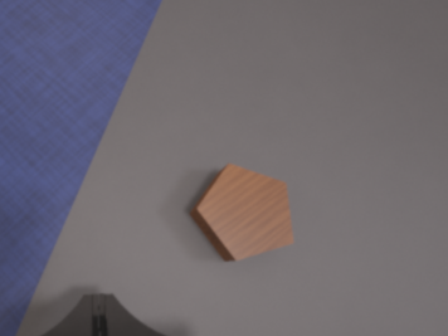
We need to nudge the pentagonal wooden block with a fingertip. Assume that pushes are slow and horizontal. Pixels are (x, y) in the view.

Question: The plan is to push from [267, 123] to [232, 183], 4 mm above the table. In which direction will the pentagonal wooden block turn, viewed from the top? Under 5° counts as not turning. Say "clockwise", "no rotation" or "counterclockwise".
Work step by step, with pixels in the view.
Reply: In the view, it goes mostly down.
The center of mass is at [241, 213].
The push's line passes left of the center of mass.
Pushing down, left of the center of mass, turns it counterclockwise.
Answer: counterclockwise
